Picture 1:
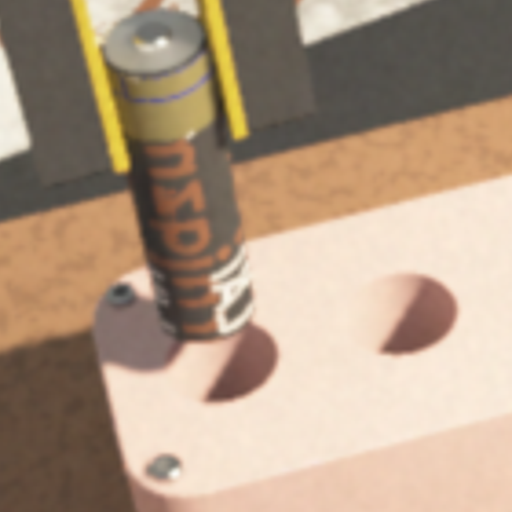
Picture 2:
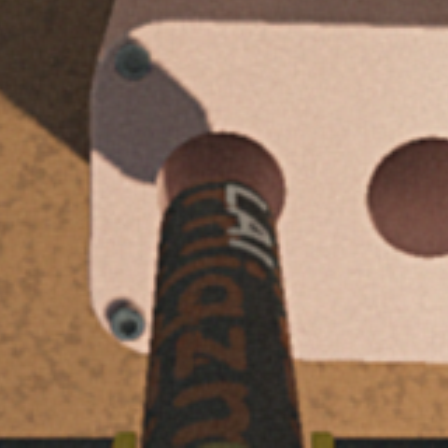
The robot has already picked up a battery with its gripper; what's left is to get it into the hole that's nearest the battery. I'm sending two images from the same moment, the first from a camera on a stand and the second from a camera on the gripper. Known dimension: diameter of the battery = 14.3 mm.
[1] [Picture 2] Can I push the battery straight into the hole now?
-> Yes. It's lined up and straight, so slide it straight in.
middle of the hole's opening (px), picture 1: (221, 360)
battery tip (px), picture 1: (207, 310)
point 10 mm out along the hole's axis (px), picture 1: (211, 313)
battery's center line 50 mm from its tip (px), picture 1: (152, 40)
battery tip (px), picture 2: (218, 232)
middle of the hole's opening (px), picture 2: (221, 192)
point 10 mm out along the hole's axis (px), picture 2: (221, 239)
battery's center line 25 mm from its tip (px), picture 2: (220, 392)
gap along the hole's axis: 10 mm
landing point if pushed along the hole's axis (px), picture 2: (217, 186)
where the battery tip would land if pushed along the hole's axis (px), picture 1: (217, 357)
